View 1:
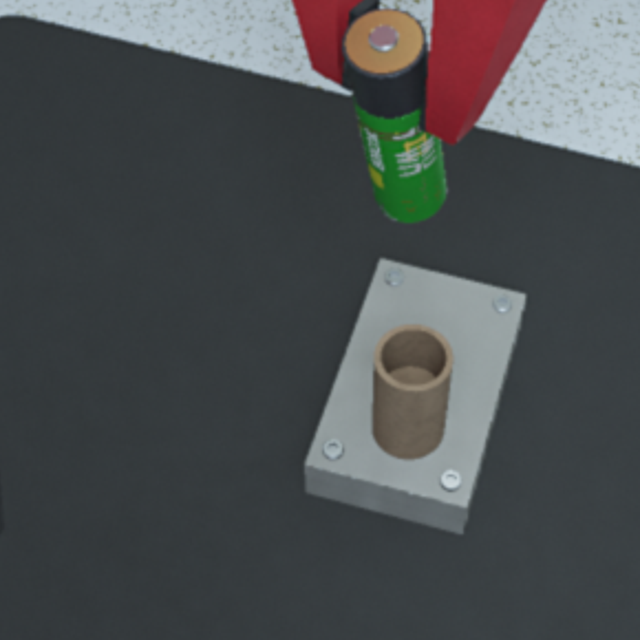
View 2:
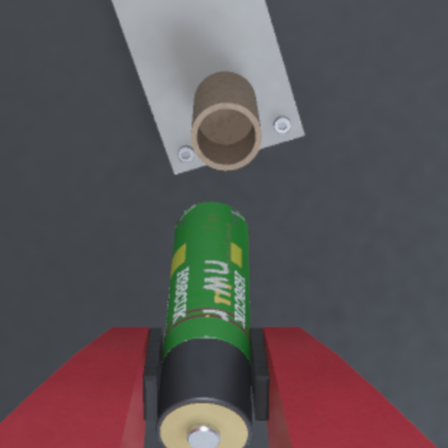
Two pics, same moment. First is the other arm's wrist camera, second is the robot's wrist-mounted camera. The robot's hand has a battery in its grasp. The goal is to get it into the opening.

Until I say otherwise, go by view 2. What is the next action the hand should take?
Swing the battery's back end 12 degrees toward the camera, pivoting on its leading end. Shift the battery 3.5 mm right. Then slide it straight in.
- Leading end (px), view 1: [410, 192]
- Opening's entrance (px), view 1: [413, 357]
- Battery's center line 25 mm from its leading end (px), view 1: [398, 123]
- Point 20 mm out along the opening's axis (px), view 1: [417, 307]
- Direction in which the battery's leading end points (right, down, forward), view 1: [0.07, 0.47, 0.88]
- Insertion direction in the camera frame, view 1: [-0.06, 0.61, 0.79]
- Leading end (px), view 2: [211, 230]
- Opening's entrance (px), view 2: [226, 137]
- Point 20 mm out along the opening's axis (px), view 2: [227, 164]
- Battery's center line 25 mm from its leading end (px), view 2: [208, 317]
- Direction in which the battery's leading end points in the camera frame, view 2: [0.03, -0.56, 0.83]
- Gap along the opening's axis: 57.3 mm
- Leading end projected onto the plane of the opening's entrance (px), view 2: [212, 137]
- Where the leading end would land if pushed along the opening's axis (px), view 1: [400, 349]
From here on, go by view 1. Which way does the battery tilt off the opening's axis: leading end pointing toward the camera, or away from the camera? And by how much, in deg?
10 degrees away
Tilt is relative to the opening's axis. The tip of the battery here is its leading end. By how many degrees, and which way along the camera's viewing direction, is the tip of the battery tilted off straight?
10° away from the camera
